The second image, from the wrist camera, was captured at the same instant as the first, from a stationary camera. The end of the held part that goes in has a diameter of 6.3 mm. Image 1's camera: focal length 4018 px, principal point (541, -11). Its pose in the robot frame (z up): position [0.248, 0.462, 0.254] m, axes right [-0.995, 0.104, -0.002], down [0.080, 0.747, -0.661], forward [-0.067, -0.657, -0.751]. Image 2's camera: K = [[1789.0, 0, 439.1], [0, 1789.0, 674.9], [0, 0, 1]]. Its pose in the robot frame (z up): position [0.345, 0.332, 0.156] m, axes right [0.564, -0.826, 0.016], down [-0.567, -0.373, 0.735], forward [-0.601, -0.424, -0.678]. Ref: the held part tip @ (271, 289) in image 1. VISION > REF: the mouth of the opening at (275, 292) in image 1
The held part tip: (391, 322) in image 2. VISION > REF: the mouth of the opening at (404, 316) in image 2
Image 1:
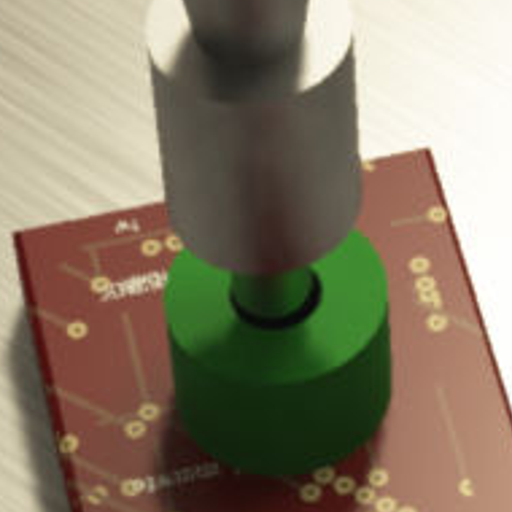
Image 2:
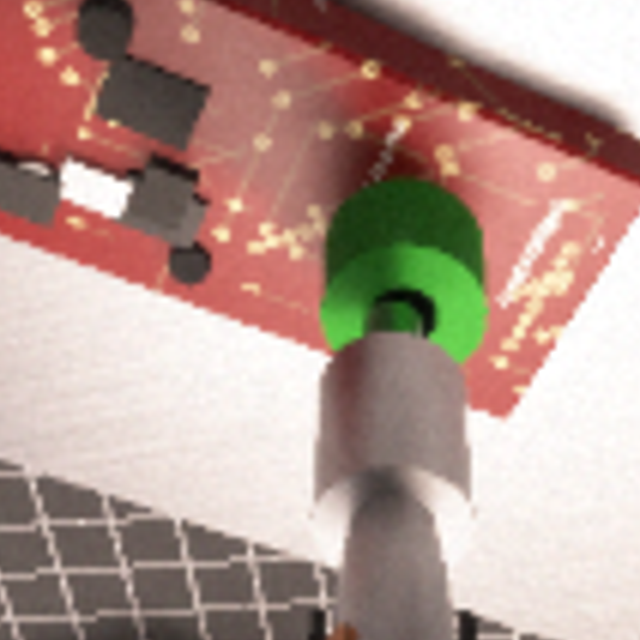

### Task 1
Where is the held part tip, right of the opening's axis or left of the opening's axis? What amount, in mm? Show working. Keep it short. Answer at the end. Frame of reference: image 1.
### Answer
Tip at (271, 289), opening at (275, 292)
Gap along the axis ≈ 2.7 mm
Pushed straight in, it lands at (273, 310)
Its miss has a component of 3.6 px left
Scale that way ≈ 12.65 px/mm
Offset = 3.6 / 12.65 = 0.3 mm
So: left, 0.3 mm
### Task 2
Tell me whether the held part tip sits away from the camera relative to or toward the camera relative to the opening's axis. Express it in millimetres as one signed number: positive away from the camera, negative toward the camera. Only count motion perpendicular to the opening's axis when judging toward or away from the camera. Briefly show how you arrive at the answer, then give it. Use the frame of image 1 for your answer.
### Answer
Image 1: tip at (271, 289), opening at (275, 292)
Image 2: tip at (391, 322), opening at (404, 316)
Let g be the gap along the axis, d the offset away from image 1's camera, and s the offset to the right in image 1
s ≈ -0.3 mm
In image 1 it looks 0.2 mm out along the axis: 0.6 g + 0.8 d = 0.2
In image 2 it looks -1.3 mm across the axis (right is positive): 0.84 d - 0.55 s = -1.3
Solving: g = 2.7 mm, d = -1.7 mm
So: -1.7
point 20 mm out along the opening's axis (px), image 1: (262, 133)
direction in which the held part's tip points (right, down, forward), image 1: [0.00, 0.66, 0.75]
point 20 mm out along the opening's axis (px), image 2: (404, 437)
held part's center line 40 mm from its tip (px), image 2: (392, 590)
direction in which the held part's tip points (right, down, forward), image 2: [-0.02, -0.74, 0.67]
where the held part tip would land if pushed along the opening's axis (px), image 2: (391, 307)
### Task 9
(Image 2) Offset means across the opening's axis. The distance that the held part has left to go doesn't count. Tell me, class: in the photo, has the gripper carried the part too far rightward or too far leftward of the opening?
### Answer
It has carried it too far leftward.
